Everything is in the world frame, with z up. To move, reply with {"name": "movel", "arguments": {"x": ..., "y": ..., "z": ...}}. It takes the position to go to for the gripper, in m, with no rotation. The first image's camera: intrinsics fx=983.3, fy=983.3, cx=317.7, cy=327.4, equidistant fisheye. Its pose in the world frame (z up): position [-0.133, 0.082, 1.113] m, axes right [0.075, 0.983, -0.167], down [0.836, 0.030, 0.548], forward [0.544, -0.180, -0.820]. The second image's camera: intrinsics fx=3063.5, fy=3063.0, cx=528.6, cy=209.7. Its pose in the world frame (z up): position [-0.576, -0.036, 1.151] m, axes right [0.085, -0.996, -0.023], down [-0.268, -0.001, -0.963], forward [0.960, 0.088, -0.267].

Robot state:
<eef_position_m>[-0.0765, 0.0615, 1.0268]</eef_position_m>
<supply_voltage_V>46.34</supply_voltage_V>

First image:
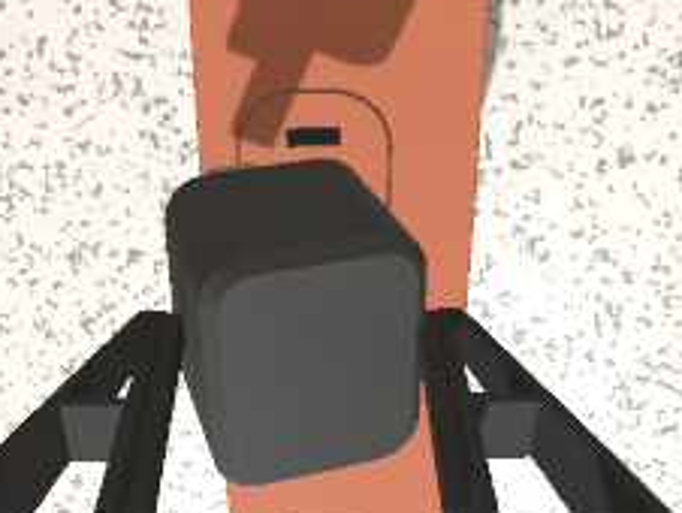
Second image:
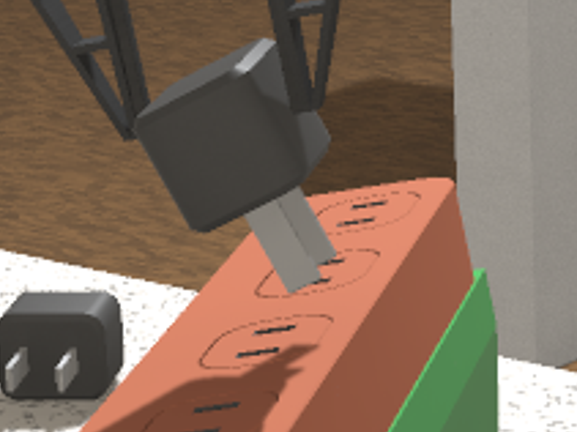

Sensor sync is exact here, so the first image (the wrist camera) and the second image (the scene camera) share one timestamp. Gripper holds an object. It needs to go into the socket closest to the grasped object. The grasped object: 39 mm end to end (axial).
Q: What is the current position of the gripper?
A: [-0.0765, 0.0615, 1.0268]
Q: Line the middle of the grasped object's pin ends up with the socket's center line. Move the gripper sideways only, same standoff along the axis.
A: {"name": "movel", "arguments": {"x": -0.0759, "y": 0.0723, "z": 1.0249}}
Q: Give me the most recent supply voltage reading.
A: 46.34 V
